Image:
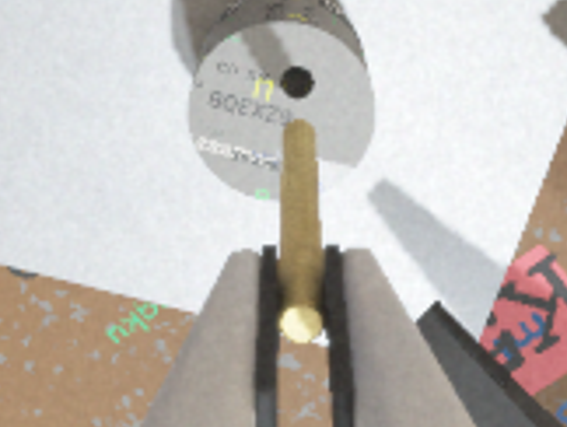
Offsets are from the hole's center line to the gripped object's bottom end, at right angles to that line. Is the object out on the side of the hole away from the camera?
Yes
